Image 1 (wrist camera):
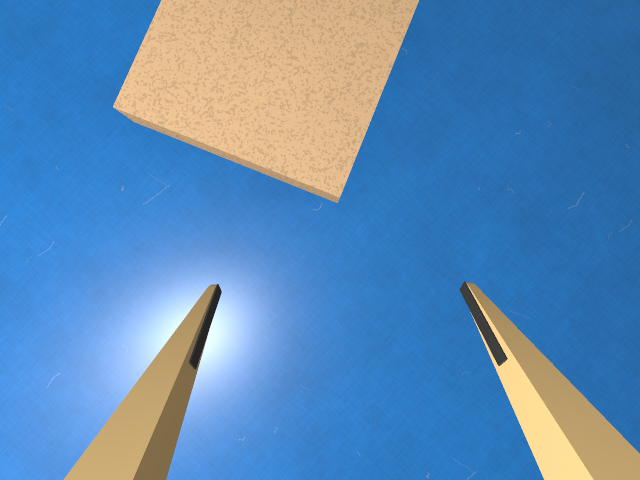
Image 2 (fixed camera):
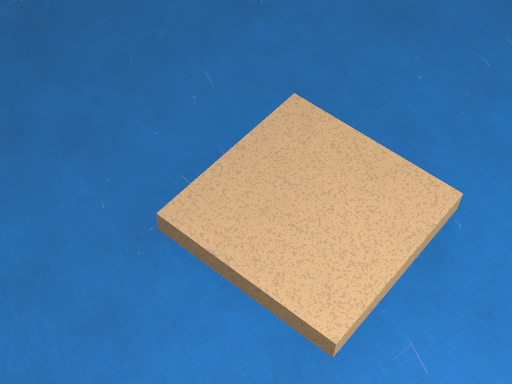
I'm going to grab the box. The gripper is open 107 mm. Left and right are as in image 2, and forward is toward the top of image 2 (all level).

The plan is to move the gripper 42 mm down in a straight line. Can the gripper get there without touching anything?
Yes.
